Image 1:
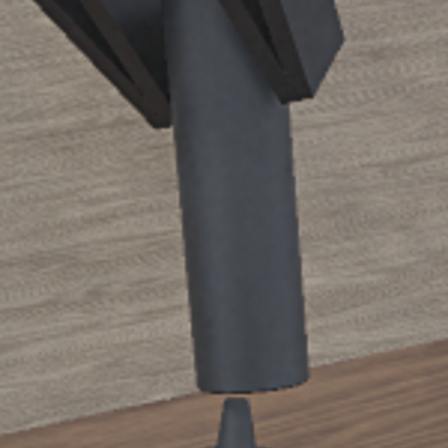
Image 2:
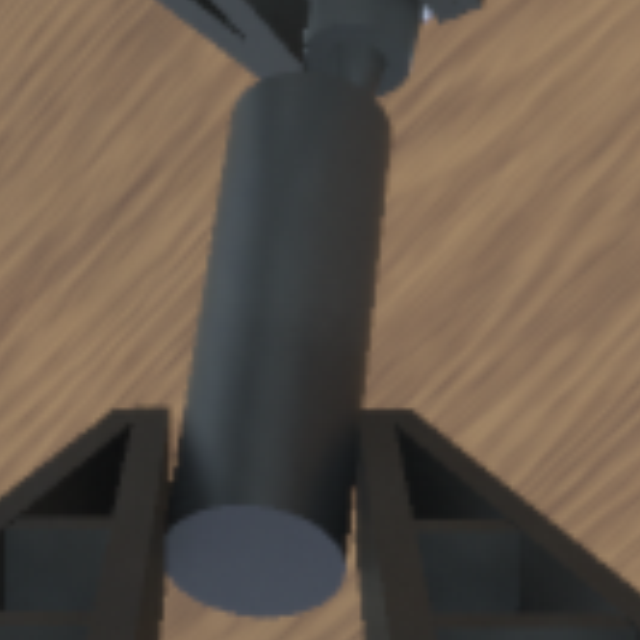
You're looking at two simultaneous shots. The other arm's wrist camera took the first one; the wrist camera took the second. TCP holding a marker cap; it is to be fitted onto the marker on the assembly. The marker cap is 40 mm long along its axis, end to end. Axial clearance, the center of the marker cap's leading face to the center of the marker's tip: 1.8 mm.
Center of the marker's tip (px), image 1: (236, 399)
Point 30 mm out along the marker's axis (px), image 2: (282, 448)
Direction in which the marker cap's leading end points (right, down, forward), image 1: [0.08, 0.97, 0.23]
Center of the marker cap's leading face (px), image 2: (311, 127)
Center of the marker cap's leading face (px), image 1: (253, 384)
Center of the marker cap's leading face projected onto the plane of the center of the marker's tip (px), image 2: (314, 109)
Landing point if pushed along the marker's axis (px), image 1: (253, 401)

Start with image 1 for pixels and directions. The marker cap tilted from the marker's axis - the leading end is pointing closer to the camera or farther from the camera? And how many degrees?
1° farther
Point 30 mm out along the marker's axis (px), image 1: (237, 105)
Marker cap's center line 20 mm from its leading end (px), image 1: (237, 189)

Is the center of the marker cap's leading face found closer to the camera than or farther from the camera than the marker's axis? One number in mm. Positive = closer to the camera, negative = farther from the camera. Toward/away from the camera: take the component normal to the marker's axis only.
1.6

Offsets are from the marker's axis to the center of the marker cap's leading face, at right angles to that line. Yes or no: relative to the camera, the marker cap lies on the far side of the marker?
No
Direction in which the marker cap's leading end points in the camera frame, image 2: [0.09, -0.76, 0.64]
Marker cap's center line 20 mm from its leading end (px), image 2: (283, 333)

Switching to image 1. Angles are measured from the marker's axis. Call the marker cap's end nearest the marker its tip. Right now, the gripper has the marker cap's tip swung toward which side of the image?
Right
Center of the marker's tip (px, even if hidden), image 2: (346, 115)
